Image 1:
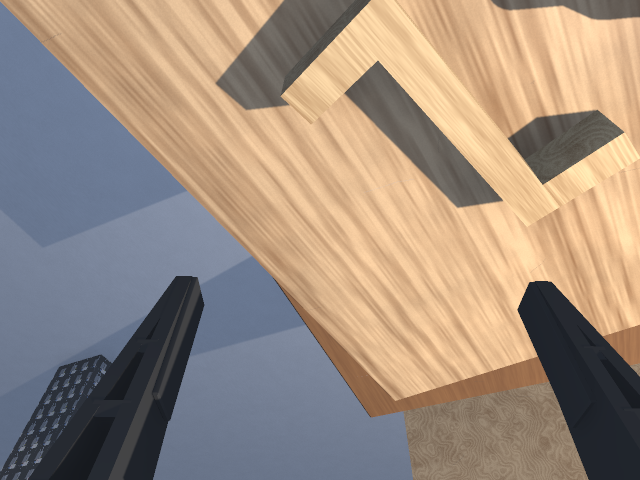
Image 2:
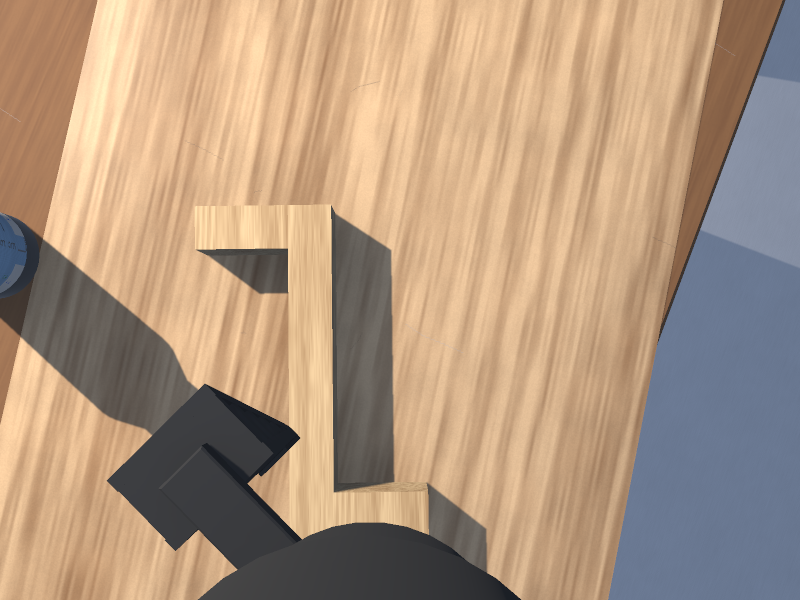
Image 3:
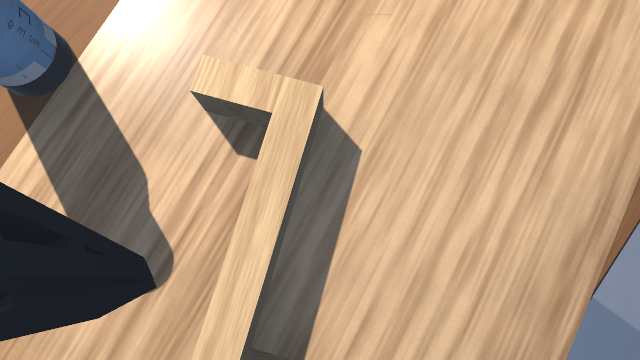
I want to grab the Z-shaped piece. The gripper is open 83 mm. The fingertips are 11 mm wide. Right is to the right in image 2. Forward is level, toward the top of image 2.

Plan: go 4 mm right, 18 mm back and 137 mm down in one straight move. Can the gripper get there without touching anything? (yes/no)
no
